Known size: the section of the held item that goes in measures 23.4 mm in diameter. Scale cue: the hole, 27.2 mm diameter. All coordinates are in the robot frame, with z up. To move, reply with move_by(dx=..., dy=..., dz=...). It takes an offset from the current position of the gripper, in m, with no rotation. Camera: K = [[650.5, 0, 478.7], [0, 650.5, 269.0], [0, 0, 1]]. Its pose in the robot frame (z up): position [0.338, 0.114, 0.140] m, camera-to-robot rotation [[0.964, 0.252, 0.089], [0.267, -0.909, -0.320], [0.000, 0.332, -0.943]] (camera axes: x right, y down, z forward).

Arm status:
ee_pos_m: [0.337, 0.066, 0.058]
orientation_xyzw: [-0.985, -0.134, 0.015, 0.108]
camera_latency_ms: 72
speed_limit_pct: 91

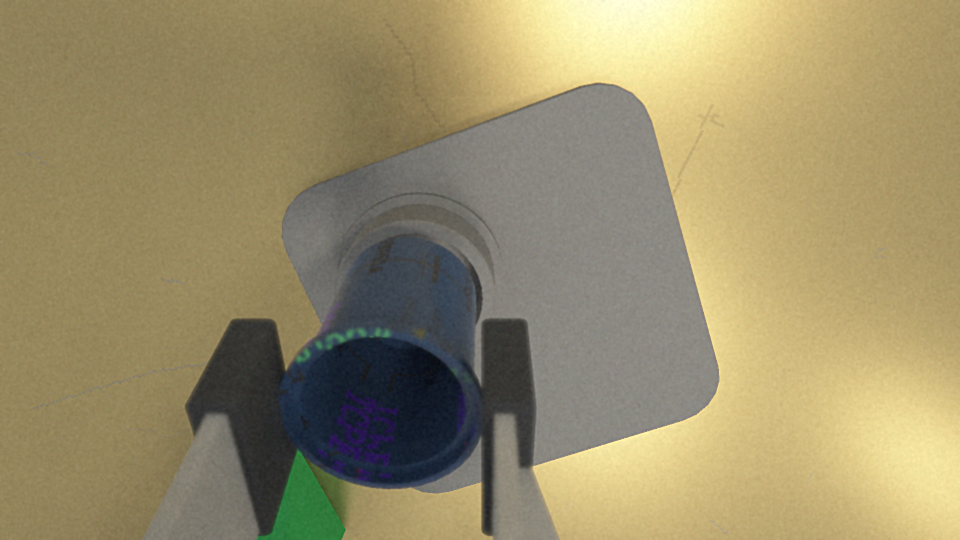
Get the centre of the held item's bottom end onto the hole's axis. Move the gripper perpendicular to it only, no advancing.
move_by(dx=0.001, dy=-0.006, dz=0.000)
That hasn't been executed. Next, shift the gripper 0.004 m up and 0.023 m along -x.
move_by(dx=-0.023, dy=0.000, dz=0.004)
